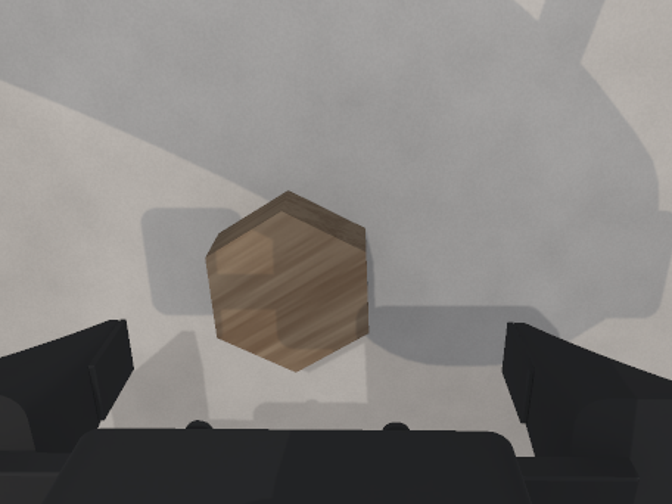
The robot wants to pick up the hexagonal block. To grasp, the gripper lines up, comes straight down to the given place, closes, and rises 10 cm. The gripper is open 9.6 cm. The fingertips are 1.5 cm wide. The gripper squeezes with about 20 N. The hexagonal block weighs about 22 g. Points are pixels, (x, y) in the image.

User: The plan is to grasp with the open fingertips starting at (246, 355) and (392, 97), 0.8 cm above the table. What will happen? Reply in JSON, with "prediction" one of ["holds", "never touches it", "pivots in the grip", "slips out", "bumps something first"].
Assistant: {"prediction": "holds"}
